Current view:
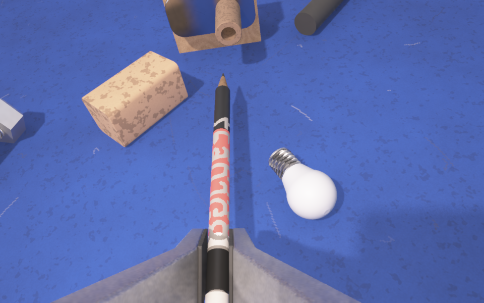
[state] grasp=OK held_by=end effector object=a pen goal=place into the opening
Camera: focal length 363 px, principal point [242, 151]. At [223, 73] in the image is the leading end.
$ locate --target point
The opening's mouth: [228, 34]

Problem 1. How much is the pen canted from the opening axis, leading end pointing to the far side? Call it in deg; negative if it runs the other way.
1
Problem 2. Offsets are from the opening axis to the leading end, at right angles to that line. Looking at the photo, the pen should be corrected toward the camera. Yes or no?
Yes
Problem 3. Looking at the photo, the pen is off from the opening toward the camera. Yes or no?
No
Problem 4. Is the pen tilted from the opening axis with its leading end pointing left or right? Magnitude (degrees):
1° right
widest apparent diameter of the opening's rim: 15 px
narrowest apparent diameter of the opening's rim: 14 px
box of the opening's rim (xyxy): [221, 27, 236, 40]
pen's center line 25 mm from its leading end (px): [222, 102]
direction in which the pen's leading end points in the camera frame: [-0.02, -0.74, 0.67]
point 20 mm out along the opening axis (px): [229, 54]
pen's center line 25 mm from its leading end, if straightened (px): [223, 103]
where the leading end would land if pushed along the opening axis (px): [223, 56]
